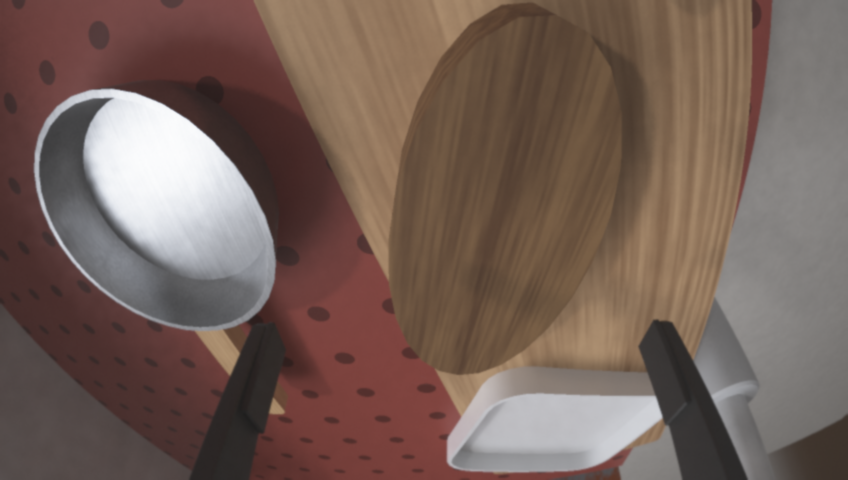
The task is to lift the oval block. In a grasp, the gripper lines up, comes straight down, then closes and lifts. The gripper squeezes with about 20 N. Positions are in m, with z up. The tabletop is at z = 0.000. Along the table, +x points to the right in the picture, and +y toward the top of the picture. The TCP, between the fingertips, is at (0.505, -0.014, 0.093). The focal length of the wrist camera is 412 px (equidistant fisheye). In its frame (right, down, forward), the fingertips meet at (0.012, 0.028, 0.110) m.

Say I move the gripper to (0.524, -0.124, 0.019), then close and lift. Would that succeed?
No.
